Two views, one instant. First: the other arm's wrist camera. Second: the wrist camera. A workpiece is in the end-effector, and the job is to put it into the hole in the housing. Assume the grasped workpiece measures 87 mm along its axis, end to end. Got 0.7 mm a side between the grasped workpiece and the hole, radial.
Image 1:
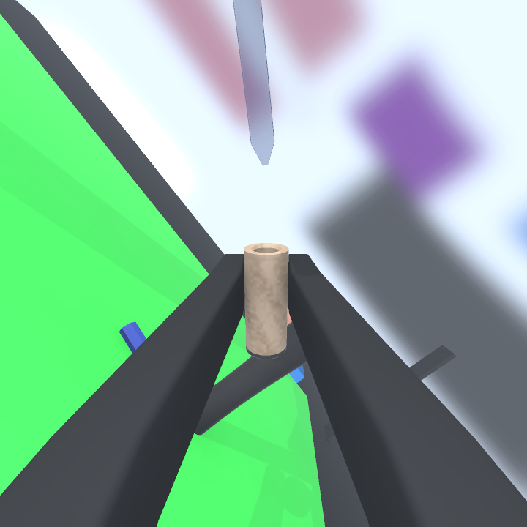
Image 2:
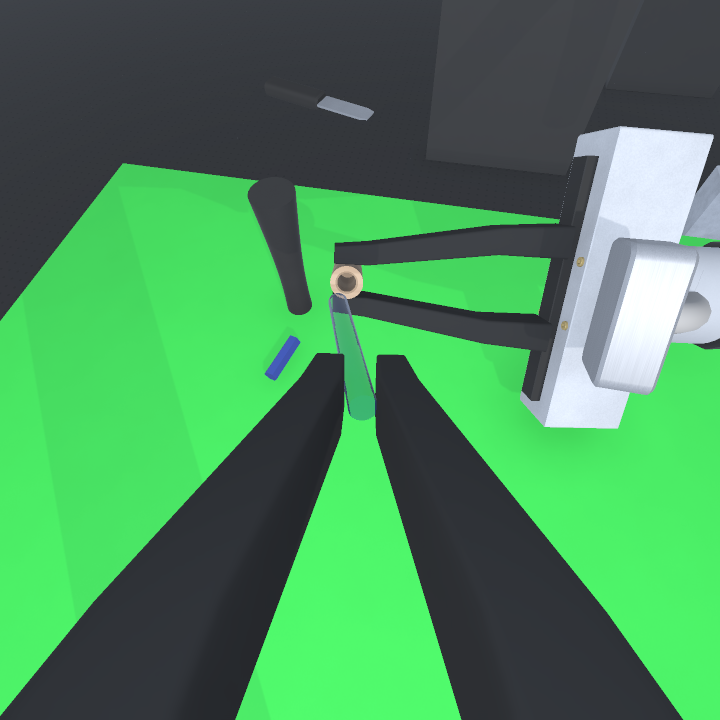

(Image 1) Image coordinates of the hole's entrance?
(266, 248)
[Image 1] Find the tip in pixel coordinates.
(265, 165)
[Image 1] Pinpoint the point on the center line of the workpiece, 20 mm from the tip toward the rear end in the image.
(258, 100)
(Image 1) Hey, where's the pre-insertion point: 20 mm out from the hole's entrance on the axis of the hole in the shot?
(266, 192)
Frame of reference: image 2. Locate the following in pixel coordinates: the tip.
(336, 296)
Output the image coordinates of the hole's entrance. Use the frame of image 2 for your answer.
(346, 282)
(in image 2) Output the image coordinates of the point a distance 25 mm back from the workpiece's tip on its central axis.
(341, 318)
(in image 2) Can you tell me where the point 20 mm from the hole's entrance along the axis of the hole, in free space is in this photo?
(346, 291)
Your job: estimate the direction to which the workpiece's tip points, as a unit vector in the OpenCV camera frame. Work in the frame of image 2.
[-0.14, -0.48, 0.86]
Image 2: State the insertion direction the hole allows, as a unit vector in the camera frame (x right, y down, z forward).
[-0.02, -0.38, 0.93]
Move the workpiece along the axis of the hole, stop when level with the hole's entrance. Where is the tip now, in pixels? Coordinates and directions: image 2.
(338, 282)
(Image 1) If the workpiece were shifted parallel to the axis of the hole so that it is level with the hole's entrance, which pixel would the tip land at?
(265, 245)
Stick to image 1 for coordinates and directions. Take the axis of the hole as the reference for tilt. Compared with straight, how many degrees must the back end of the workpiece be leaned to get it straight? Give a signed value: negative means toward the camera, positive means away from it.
+7°
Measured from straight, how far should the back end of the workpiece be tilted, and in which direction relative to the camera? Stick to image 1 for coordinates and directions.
7°, away from the camera
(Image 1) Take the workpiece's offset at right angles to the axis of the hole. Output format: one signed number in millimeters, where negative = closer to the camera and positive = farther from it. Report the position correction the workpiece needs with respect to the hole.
-4.1
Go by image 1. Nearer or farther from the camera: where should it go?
nearer
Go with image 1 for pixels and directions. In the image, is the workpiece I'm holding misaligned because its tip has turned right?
Yes
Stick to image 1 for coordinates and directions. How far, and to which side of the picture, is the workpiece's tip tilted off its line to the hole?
7° to the right
